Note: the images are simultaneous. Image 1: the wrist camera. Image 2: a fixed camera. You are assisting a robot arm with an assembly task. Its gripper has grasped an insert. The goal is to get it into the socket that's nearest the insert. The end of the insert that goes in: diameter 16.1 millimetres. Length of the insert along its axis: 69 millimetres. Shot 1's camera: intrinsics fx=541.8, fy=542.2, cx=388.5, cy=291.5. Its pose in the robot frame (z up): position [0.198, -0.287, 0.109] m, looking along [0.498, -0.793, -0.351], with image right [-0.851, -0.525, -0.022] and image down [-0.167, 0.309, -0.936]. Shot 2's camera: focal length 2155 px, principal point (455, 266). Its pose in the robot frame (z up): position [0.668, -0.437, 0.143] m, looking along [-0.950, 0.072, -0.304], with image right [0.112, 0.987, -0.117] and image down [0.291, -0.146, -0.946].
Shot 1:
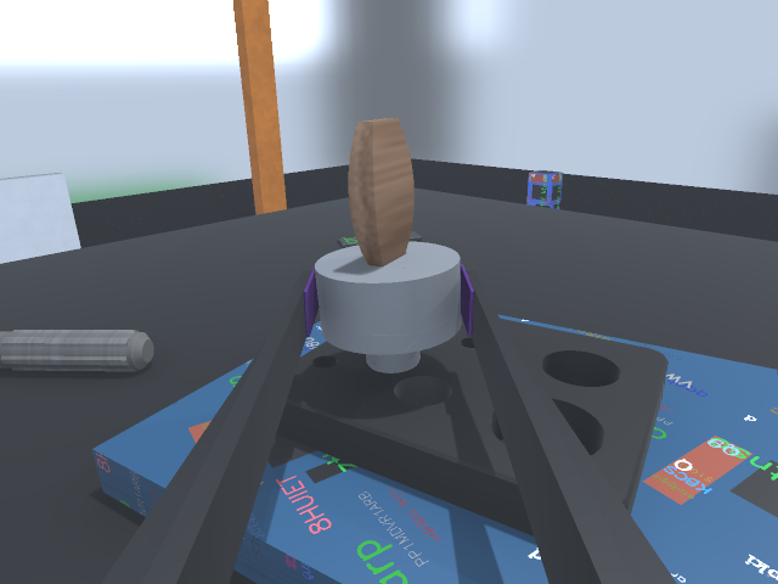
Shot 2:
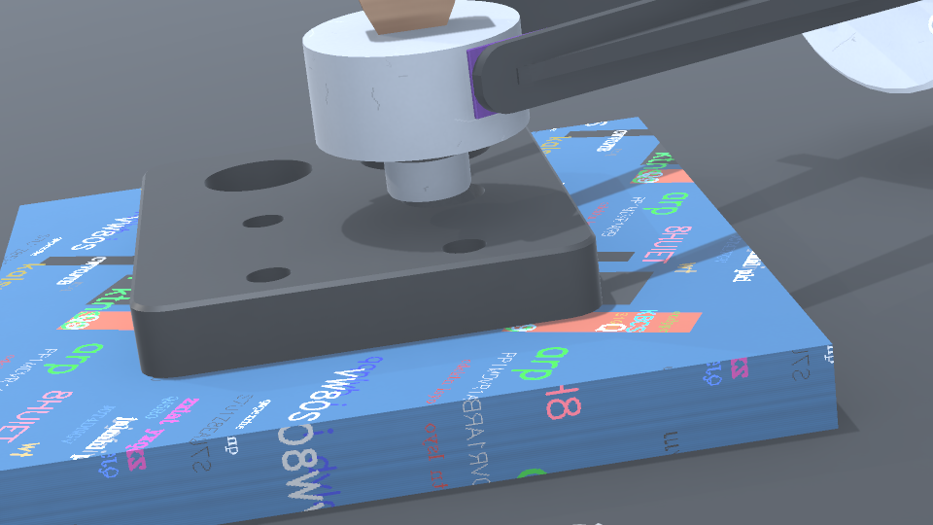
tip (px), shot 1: (393, 360)
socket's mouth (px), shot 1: (422, 390)
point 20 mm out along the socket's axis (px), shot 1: (422, 326)
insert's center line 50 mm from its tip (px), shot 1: (383, 193)
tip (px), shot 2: (429, 188)
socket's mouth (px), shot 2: (443, 195)
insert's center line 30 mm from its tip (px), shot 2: (411, 35)
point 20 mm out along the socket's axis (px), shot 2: (430, 96)
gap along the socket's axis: 5 mm
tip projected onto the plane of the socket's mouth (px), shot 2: (432, 213)
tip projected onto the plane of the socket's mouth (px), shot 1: (393, 375)
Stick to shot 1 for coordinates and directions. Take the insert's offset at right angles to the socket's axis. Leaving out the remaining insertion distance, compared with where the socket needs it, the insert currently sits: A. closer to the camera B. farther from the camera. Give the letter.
B
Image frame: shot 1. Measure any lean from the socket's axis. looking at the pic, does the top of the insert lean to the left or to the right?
left
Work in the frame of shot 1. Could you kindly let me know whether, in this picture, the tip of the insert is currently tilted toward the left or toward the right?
The tip is tilted toward the right.
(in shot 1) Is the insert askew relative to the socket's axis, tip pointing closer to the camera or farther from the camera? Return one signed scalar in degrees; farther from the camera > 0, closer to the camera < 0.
-1
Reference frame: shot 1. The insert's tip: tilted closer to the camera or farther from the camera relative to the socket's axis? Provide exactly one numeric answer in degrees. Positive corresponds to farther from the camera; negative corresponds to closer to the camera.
-1
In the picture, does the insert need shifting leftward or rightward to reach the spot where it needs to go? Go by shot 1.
It needs shifting rightward.
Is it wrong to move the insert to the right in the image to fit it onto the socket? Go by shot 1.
No
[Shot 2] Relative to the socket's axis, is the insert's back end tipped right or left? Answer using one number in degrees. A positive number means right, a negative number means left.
1
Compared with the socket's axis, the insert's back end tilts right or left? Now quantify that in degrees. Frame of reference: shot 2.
right, 1°
